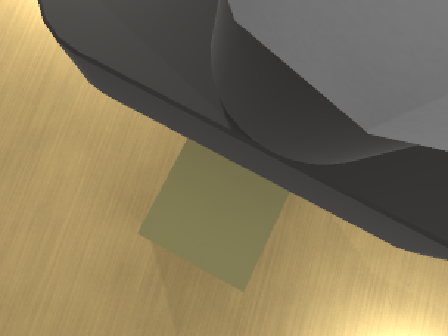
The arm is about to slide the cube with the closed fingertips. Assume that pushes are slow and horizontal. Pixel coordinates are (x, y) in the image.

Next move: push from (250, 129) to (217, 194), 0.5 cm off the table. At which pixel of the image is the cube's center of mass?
(213, 207)

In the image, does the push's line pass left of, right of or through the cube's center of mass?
Through it

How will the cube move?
It slides along with almost no turn.
